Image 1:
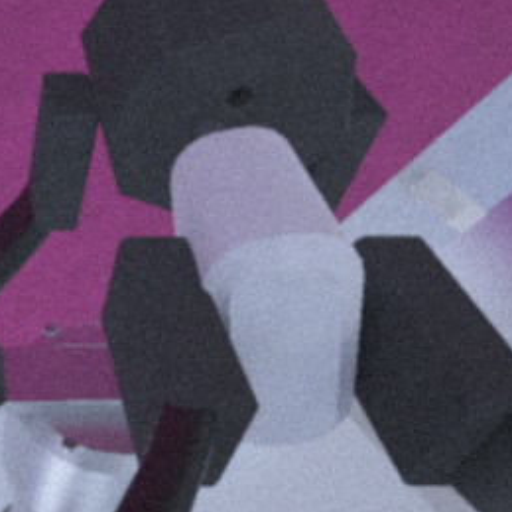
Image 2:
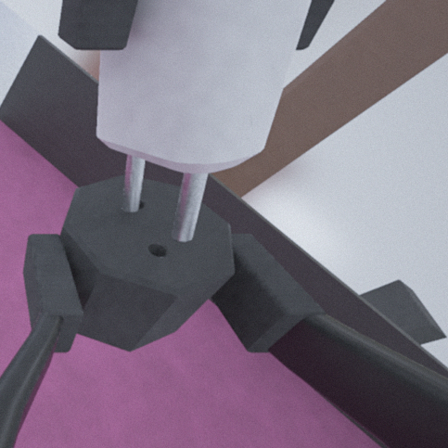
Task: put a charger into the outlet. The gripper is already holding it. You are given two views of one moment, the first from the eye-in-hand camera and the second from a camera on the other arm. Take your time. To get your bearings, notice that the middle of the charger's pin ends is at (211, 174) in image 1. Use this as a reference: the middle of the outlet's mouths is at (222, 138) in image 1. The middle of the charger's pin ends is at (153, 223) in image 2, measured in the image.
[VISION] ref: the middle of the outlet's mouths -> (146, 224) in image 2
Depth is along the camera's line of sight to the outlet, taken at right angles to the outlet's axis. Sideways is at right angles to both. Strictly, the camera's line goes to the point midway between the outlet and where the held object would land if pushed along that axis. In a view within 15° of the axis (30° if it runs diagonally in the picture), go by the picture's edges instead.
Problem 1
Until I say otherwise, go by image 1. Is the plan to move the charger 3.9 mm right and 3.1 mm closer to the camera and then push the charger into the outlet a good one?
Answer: Not yet. Swing the charger's rear end 19 degrees farther from the camera, pivoting on its tip. Turn it 17 degrees clockwise, as seen from its rear end. Then make that move, and push it straight in.

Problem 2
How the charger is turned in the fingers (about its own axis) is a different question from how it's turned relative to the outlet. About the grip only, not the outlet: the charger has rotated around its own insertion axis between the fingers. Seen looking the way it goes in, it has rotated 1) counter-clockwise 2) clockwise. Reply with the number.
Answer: 1

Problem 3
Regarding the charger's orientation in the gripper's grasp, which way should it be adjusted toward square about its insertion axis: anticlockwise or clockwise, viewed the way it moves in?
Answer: Clockwise
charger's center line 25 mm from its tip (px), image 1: (236, 239)
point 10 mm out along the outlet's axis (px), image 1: (235, 174)
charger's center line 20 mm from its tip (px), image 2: (165, 147)
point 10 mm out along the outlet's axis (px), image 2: (162, 197)
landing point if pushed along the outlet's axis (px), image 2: (145, 236)
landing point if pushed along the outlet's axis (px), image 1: (205, 156)
